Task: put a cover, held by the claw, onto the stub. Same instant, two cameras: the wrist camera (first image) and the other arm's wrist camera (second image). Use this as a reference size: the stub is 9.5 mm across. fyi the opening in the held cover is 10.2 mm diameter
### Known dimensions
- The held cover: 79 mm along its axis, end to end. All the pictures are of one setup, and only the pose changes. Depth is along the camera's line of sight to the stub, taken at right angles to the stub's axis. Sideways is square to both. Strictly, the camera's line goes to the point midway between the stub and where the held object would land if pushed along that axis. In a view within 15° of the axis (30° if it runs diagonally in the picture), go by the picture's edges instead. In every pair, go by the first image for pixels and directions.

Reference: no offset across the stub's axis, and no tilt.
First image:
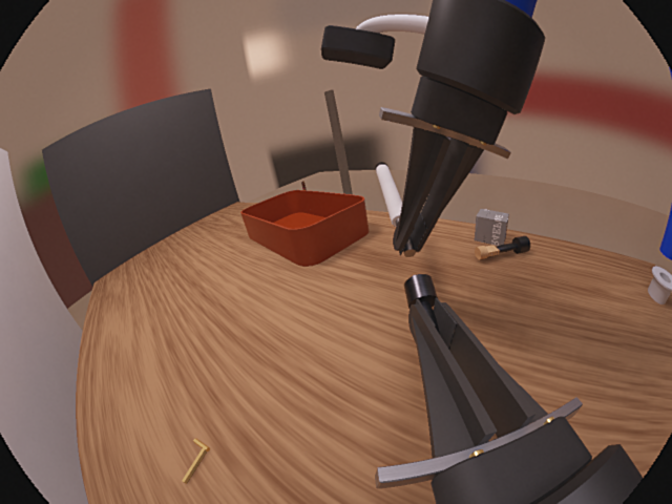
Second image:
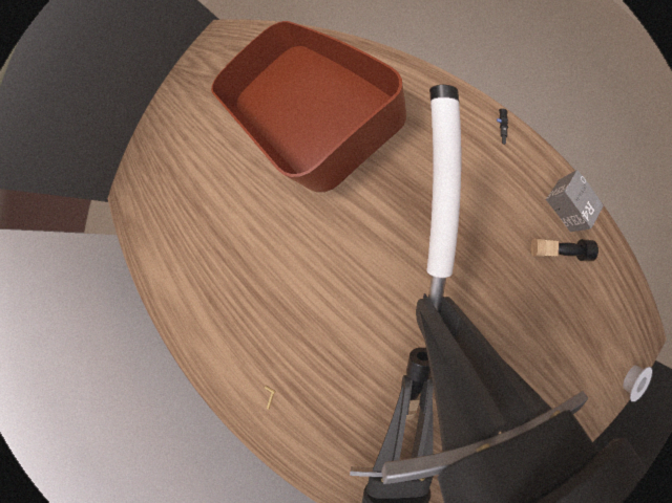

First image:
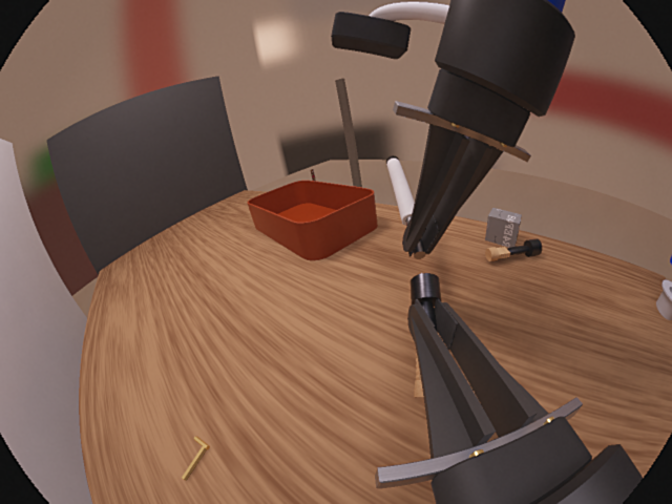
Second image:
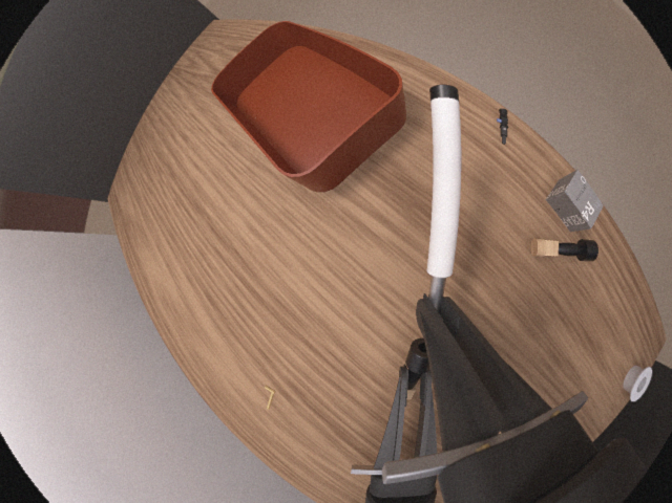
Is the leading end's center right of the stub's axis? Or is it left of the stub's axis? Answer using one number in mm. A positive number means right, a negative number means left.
-0.6
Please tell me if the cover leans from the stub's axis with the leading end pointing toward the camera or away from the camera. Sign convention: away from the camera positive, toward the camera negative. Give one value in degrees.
-3
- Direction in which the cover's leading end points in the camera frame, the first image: [0.11, -0.82, 0.56]
